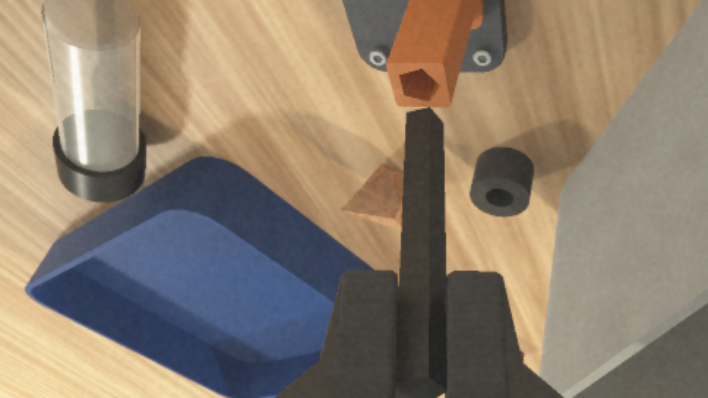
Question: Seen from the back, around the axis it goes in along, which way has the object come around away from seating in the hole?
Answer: Clockwise

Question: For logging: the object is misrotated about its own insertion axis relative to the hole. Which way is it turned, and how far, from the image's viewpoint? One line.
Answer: clockwise 10 degrees

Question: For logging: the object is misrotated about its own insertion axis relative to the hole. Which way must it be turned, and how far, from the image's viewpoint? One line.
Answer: counterclockwise 10 degrees

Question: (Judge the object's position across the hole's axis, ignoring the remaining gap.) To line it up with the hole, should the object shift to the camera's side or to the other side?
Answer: the camera's side

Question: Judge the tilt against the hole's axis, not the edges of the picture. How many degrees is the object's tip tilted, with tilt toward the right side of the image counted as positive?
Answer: -10°

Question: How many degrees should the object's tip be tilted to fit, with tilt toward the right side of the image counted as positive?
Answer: 10°

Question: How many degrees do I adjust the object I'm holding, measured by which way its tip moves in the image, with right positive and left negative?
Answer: 10°

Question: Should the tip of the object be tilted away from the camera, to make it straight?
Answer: No

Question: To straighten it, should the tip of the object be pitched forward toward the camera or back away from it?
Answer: The tip should be pitched forward toward the camera.

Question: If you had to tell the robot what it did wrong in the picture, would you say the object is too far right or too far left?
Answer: I'd say it's too far right.
